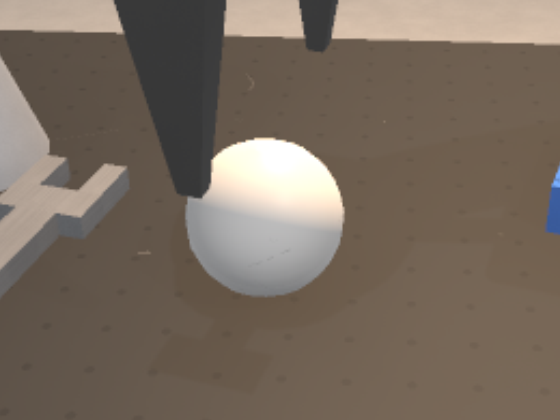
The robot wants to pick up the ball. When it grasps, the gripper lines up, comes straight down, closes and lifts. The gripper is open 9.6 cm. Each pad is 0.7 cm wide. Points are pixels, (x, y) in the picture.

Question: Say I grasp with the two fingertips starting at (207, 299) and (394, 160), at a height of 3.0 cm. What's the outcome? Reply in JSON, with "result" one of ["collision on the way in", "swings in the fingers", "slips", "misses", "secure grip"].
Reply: {"result": "slips"}
